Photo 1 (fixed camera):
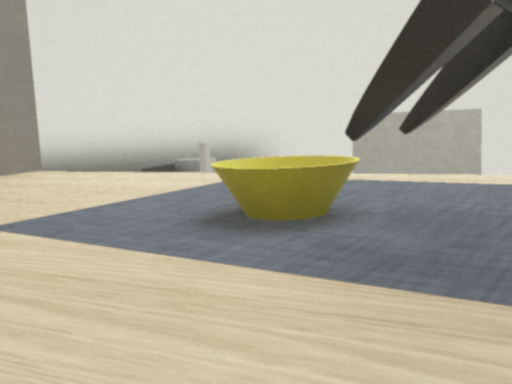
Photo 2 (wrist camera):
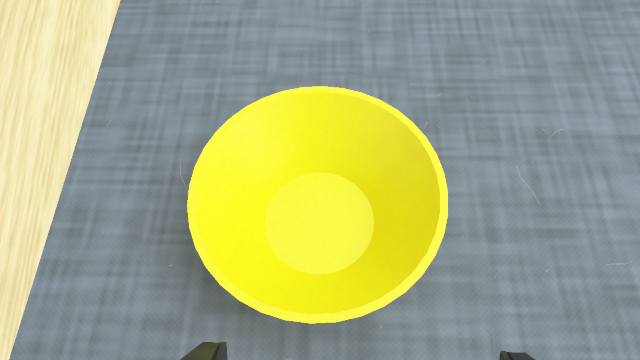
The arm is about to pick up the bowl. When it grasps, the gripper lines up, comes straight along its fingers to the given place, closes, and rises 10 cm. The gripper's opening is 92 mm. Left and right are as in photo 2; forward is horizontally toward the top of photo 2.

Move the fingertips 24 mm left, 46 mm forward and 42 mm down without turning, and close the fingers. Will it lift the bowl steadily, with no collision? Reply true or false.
false

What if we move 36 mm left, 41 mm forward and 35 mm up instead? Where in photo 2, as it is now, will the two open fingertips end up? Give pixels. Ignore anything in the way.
(102, 198) and (394, 205)
